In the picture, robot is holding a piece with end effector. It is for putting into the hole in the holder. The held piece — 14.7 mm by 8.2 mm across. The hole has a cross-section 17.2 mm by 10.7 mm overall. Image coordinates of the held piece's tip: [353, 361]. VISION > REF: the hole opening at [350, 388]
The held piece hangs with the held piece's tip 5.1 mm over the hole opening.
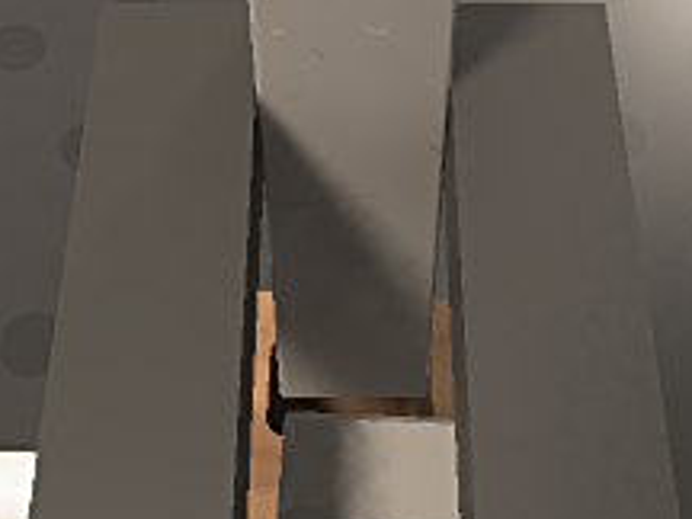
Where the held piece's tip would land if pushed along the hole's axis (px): [350, 384]

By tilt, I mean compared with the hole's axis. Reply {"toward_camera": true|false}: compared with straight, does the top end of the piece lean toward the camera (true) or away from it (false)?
{"toward_camera": true}

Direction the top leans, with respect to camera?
Toward the camera.

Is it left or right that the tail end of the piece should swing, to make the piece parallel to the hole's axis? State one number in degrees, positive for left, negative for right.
-4
